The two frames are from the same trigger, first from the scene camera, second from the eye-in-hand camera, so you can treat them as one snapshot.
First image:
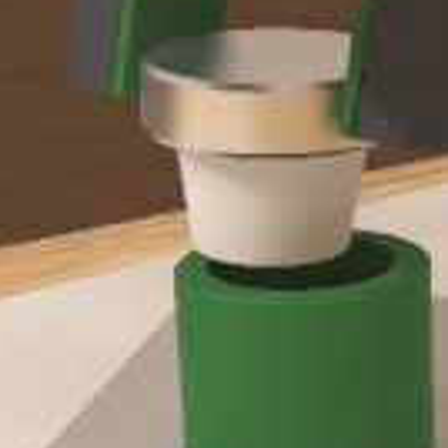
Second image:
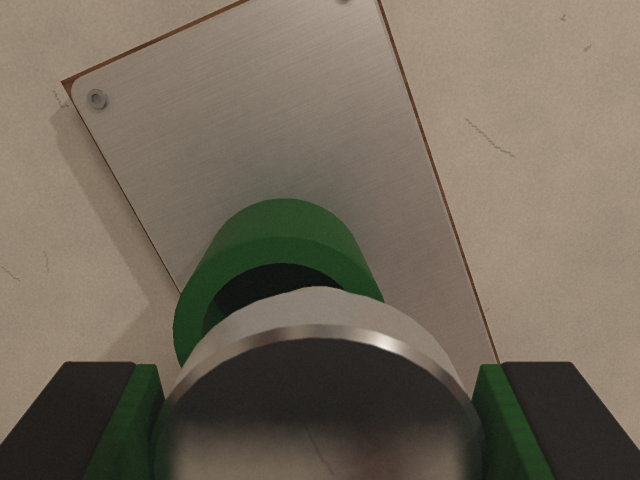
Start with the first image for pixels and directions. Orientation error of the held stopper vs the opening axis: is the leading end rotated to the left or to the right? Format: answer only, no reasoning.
left
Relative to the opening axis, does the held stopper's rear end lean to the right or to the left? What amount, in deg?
right, 3°
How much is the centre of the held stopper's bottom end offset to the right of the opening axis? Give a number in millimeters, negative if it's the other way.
-4.4
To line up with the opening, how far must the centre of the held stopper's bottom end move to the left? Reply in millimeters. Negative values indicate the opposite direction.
-4.4
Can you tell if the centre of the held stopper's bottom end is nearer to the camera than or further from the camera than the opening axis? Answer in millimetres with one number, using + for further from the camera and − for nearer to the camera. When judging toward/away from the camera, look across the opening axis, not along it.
4.7
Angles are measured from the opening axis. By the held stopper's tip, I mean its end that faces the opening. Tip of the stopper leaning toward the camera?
No
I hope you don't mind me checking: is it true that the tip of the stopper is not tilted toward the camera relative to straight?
Yes
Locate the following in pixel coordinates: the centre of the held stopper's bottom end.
(271, 241)
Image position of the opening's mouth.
(301, 262)
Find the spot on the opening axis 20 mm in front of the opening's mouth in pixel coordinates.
(295, 131)
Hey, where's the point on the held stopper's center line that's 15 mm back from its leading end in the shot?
(271, 146)
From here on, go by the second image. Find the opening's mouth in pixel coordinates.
(282, 338)
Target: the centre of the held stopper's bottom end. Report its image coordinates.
(318, 348)
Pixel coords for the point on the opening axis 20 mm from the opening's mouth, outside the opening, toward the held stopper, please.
(279, 412)
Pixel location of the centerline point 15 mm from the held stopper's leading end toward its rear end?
(318, 403)
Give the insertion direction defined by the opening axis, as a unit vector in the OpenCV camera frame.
[-0.06, -0.29, 0.96]
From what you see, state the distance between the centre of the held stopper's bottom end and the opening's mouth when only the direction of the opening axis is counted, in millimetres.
2.1 mm
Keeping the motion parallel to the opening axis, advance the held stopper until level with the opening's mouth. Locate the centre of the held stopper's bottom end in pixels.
(317, 342)
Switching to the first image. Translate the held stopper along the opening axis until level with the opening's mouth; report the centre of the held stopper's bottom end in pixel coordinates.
(272, 254)
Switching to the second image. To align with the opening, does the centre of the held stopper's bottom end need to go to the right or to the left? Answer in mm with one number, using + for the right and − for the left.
-6.3
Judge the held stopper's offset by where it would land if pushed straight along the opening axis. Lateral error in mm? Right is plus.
6.3 mm
